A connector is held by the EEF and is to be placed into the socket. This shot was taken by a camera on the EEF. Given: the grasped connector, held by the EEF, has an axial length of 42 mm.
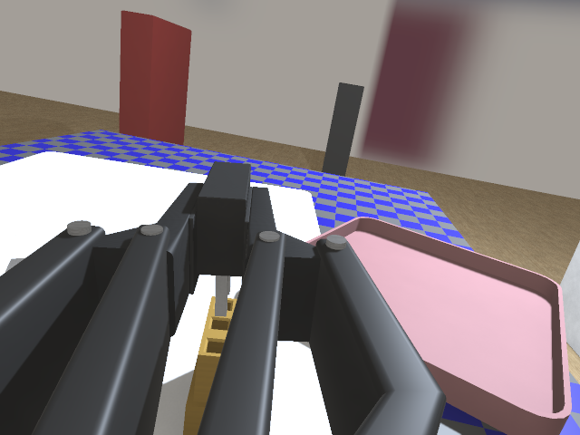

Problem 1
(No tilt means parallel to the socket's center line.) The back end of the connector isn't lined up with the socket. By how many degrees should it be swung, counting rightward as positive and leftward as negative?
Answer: +5°

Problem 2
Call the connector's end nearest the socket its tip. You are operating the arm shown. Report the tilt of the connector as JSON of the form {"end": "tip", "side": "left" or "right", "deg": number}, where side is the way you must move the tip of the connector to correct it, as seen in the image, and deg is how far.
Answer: {"end": "tip", "side": "left", "deg": 5}

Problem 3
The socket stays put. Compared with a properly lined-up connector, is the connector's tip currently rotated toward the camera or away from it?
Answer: The tip is rotated 3° away from the camera.

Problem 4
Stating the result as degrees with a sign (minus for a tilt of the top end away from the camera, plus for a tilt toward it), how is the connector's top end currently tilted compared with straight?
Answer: +3°

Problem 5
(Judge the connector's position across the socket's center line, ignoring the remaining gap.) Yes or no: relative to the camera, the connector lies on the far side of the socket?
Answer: Yes
